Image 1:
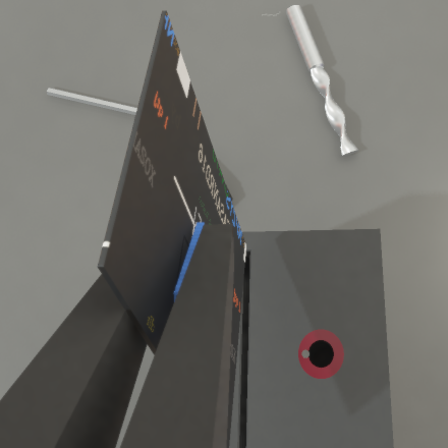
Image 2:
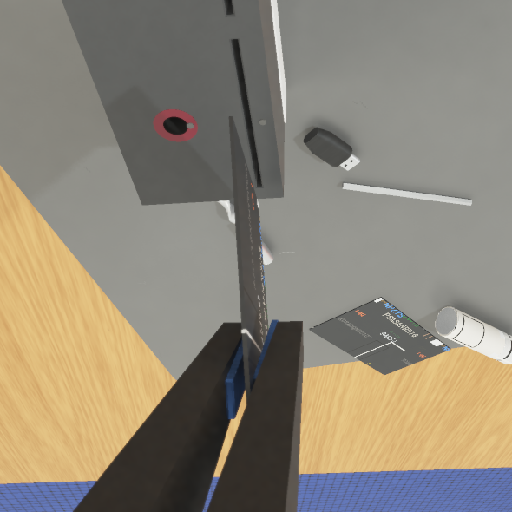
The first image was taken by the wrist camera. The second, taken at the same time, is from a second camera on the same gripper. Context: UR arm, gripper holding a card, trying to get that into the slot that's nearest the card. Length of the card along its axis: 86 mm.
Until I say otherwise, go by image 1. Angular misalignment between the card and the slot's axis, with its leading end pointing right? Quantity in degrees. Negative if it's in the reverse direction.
4

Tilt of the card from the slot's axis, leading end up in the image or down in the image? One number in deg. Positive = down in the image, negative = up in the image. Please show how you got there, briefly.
Leading end at (236, 342)
50 mm back along its center line: (189, 234)
If it were straight, that would be at (198, 320)
The difference has a component of 89.2 px up in the image
At about 5.39 px/mm, that's 89.2 / 5.39 = 16.5 mm
Its rear end leans asin(16.5 / 50) = 19° that way, so its leading end points down in the image
So: 19

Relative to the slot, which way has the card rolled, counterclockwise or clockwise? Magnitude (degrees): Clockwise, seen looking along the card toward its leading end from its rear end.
0 degrees

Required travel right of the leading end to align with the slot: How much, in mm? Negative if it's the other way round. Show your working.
Leading end at (236, 342), slot at (244, 354)
Gap along the axis ≈ 16.3 mm
Pushed straight in, it lands at (245, 347)
Its miss has a component of 0.2 px right
Scale that way ≈ 3.69 px/mm
Offset = 0.2 / 3.69 = 0.1 mm
So: -0.1

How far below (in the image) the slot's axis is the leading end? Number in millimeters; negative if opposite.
-1.8

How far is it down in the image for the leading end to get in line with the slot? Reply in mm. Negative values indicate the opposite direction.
1.8
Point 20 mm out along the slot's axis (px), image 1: (233, 349)
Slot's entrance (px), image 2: (248, 122)
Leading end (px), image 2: (246, 166)
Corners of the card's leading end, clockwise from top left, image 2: (229, 118), (233, 118), (258, 202), (255, 202)
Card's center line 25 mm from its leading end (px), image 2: (252, 255)
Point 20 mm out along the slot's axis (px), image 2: (244, 171)
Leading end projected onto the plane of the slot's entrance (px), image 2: (248, 127)
